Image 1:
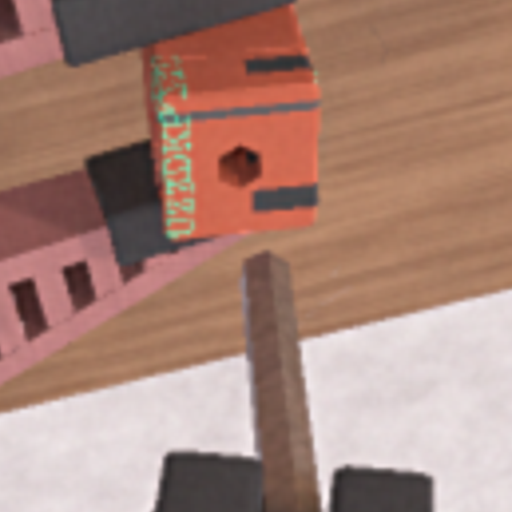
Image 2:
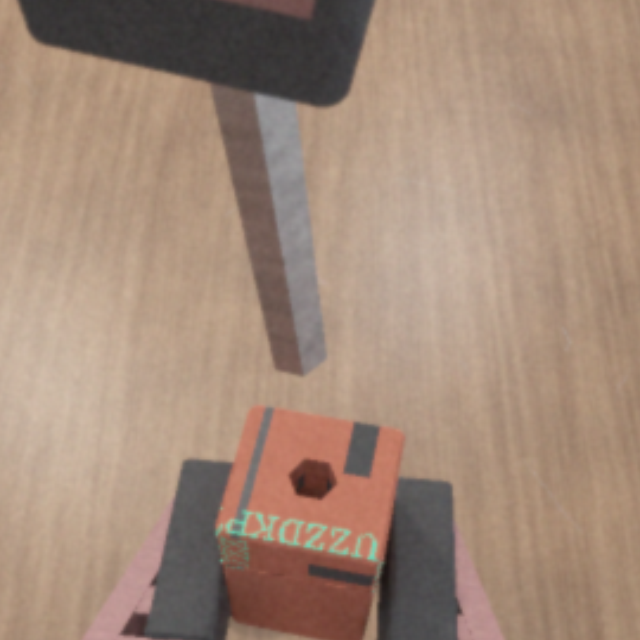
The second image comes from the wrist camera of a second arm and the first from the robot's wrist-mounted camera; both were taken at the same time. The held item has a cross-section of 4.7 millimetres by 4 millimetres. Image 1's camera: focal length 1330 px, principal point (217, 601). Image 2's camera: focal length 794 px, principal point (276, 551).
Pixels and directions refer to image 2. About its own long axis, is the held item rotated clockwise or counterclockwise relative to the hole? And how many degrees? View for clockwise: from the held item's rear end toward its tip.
clockwise, 8°
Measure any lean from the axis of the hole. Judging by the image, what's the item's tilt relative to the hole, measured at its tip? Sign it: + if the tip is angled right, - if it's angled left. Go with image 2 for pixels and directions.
7°
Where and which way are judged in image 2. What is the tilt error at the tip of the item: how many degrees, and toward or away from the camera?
4° away from the camera
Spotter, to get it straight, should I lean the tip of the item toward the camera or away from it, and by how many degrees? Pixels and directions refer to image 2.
Toward the camera, 4°
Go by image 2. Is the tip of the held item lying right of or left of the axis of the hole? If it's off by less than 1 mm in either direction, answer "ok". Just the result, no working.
left
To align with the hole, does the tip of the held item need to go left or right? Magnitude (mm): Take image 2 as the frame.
right, 1.5 mm
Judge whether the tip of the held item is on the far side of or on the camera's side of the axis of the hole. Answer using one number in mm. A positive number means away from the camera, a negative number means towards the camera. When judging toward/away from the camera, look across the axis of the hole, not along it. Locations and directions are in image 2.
+0.1
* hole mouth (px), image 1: (240, 167)
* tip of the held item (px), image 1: (264, 271)
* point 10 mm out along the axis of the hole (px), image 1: (254, 229)
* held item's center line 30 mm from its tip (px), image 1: (289, 495)
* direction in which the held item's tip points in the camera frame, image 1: [-0.04, -0.72, 0.70]
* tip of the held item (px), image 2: (298, 354)
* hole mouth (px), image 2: (312, 478)
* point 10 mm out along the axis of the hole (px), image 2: (316, 418)
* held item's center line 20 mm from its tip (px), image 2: (258, 127)
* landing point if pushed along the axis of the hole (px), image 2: (297, 477)
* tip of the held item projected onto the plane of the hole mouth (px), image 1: (237, 153)
